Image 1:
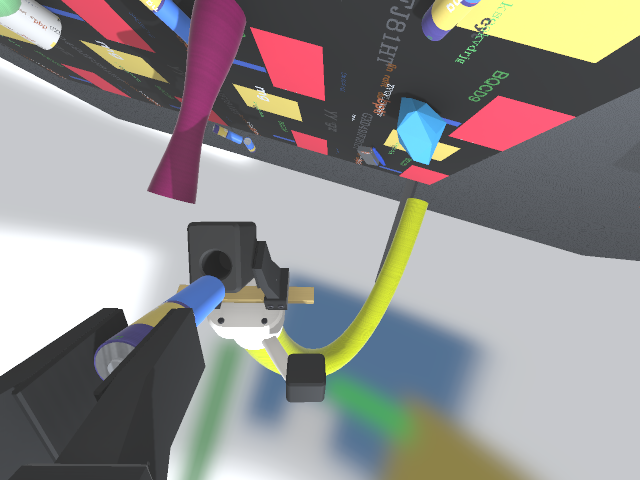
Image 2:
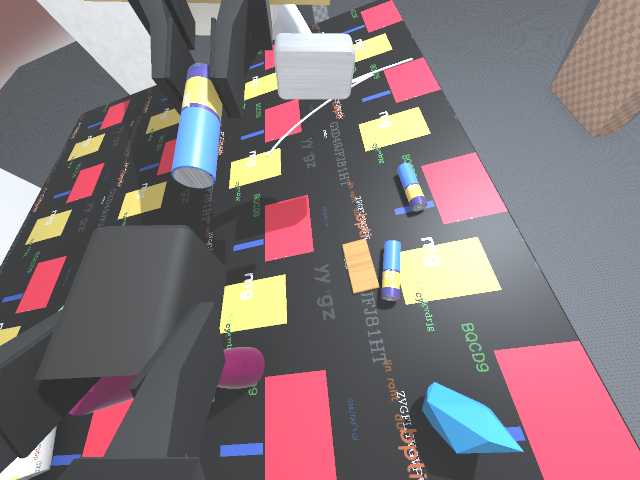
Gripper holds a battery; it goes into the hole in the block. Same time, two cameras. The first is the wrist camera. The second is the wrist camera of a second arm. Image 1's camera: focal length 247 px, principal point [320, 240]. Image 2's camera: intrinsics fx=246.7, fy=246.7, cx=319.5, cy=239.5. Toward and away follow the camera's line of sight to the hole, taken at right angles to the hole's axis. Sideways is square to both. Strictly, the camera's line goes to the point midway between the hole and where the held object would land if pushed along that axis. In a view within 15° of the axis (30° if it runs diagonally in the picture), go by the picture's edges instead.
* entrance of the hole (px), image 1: [215, 265]
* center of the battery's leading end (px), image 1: [209, 290]
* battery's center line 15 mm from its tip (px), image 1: [192, 304]
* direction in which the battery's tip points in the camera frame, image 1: [0.01, -0.18, 0.98]
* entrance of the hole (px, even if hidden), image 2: [172, 244]
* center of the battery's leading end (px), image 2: [193, 178]
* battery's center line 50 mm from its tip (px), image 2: [206, 79]
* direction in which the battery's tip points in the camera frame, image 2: [0.06, 0.94, -0.33]
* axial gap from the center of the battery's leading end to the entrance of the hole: 22.8 mm
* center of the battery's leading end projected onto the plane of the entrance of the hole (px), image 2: [181, 234]
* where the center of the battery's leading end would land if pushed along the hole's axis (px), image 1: [227, 278]
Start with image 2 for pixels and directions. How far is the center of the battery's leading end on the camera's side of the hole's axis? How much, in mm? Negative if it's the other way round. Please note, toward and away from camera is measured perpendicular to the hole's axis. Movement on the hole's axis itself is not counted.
9.7
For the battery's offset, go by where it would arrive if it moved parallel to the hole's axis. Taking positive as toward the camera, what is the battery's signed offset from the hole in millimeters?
+9.7 mm
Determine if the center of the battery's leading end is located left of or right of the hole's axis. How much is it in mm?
right, 1.9 mm
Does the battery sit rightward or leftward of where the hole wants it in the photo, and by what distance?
Rightward, 1.9 mm
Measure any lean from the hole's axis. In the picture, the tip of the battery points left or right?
right
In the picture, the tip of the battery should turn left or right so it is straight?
left
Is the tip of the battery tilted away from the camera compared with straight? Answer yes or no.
yes
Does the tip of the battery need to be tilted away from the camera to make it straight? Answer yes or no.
no
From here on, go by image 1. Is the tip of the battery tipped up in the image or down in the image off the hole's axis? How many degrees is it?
up, 5°
